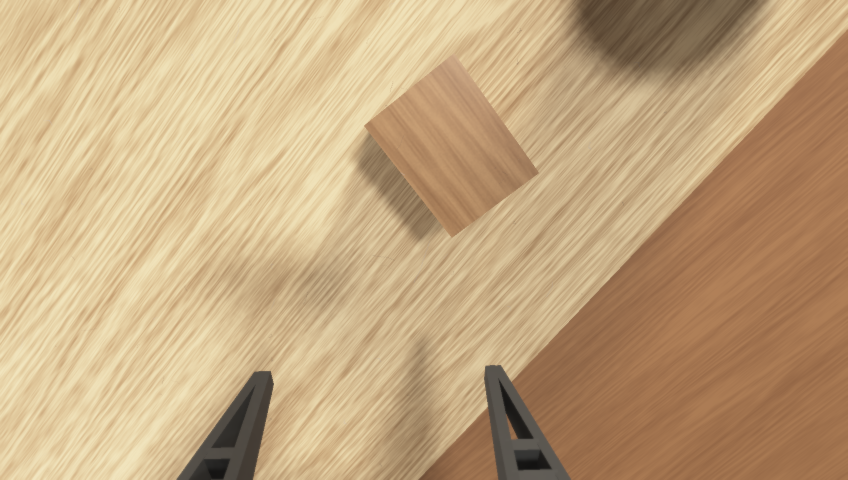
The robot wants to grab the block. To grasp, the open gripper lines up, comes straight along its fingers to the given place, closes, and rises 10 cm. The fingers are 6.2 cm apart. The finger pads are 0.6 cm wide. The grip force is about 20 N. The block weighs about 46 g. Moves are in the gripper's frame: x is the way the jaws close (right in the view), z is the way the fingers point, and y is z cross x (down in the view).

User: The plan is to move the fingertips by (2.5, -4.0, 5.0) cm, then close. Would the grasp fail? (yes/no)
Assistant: yes

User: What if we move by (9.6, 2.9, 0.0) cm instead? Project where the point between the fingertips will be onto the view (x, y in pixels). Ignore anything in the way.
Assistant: (676, 426)

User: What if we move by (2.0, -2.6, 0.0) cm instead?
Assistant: (450, 306)

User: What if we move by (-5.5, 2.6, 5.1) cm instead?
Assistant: (248, 322)
